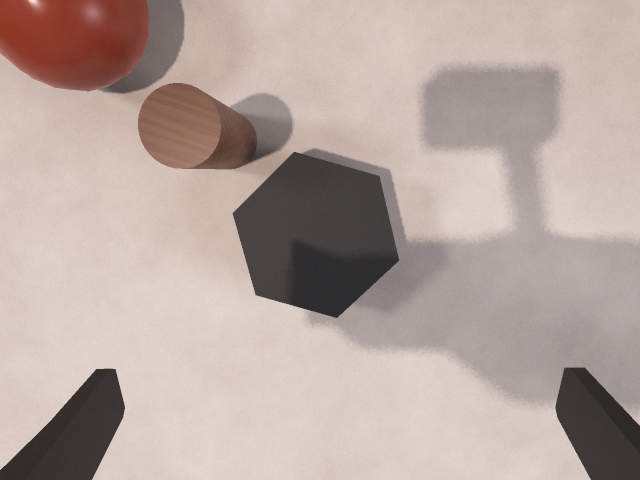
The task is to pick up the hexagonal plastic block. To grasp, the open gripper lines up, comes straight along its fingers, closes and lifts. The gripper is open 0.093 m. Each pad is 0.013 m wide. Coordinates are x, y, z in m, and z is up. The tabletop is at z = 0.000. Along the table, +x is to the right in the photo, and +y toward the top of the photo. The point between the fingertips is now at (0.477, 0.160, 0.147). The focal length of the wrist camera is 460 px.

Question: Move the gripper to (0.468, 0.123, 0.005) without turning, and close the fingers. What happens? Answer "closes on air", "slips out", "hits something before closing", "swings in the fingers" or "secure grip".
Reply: closes on air
